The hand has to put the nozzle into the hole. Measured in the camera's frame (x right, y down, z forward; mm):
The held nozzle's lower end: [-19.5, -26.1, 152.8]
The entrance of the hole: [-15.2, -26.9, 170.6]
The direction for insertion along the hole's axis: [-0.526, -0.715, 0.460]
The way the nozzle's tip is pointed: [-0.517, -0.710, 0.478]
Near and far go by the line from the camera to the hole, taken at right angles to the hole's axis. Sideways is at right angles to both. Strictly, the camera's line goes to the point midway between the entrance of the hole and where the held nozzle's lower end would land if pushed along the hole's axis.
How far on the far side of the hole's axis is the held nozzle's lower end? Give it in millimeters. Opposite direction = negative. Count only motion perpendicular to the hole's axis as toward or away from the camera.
-17
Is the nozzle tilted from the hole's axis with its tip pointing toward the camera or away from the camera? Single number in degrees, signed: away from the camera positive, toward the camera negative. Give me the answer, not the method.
+1
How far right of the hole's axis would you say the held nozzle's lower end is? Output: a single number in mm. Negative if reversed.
-4
